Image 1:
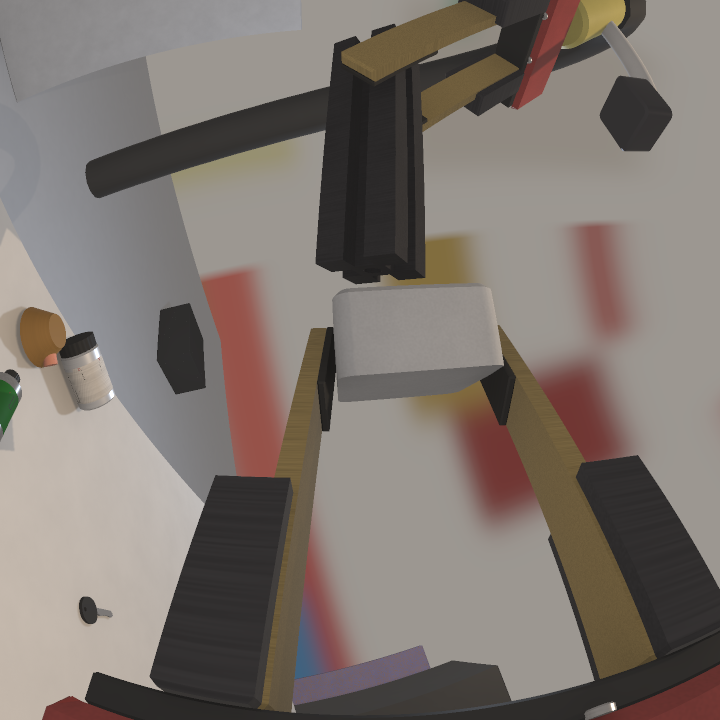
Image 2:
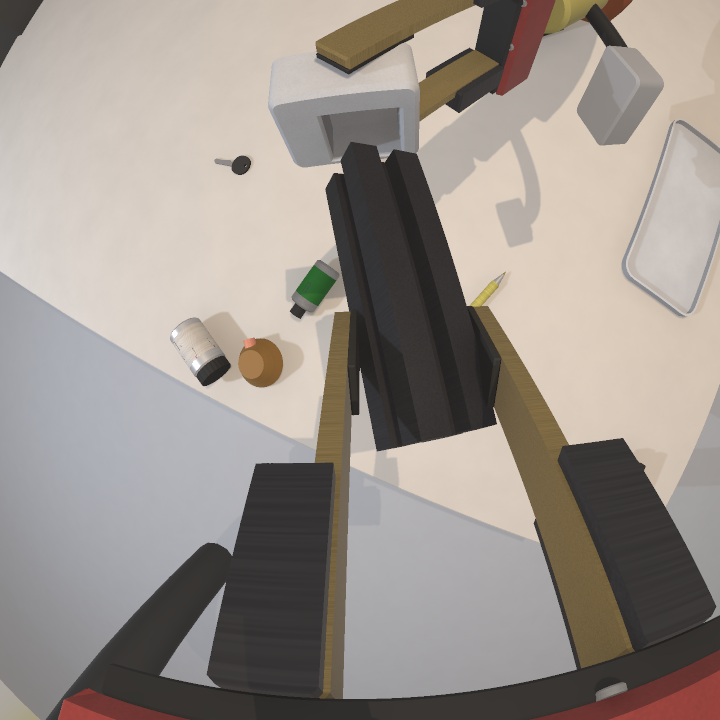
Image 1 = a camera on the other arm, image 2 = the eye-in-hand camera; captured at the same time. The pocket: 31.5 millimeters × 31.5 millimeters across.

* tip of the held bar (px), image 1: [372, 270]
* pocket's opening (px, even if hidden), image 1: [392, 309]
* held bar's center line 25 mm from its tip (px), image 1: [374, 208]
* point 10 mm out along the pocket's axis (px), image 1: [389, 284]
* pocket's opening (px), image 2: [364, 136]
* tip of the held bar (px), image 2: [369, 171]
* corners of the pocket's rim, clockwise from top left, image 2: [320, 117], [399, 109], [401, 153], [333, 159]
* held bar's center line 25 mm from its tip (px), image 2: [382, 217]
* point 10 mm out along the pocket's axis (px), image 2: [365, 154]
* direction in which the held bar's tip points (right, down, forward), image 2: [-0.19, -0.95, 0.24]
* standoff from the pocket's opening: 15.2 mm
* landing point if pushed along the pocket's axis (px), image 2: [367, 143]
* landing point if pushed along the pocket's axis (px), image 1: [376, 309]

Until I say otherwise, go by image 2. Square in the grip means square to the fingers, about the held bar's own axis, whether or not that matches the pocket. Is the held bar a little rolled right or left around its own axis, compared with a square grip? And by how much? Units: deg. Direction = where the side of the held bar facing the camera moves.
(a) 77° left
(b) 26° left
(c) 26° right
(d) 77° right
c

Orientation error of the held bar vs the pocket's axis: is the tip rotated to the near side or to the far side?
far side

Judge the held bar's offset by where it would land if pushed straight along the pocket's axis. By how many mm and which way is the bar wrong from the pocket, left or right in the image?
1.4 mm right

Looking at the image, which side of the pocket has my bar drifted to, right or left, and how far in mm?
Right, 1.4 mm

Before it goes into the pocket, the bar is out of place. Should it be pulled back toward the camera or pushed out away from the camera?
Pulled back

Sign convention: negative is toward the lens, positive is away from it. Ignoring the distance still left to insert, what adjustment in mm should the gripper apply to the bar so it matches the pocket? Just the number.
-5.6

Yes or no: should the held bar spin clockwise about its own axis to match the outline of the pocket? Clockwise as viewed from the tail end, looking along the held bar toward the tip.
no
